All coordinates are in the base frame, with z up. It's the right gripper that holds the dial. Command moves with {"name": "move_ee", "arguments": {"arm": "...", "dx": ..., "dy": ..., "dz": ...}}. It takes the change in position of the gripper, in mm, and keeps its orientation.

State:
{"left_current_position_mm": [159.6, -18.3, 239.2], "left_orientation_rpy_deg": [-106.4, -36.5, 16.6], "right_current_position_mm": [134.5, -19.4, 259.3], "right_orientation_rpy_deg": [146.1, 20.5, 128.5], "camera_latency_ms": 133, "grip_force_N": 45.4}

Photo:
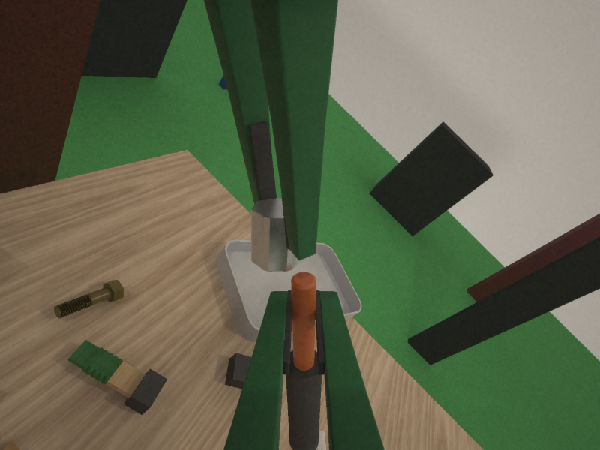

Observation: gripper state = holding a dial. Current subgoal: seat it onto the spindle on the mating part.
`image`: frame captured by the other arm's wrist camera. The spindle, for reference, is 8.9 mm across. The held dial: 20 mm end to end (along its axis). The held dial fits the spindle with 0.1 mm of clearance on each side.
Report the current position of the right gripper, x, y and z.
[134.5, -19.4, 259.3]
